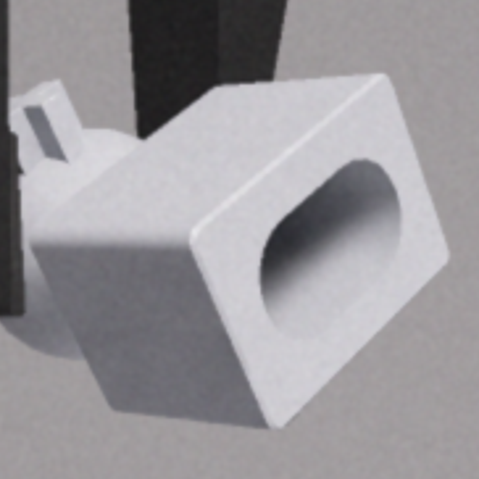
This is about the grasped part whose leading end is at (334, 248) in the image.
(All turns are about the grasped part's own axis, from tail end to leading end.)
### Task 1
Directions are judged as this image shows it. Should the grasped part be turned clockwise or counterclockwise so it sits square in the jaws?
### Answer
clockwise
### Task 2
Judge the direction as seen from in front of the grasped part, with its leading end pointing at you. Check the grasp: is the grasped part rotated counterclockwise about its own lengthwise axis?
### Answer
yes
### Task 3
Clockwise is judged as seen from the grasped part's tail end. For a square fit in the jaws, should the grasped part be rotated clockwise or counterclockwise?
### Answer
counterclockwise
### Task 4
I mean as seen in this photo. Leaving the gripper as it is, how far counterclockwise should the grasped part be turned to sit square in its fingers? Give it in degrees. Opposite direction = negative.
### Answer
-30
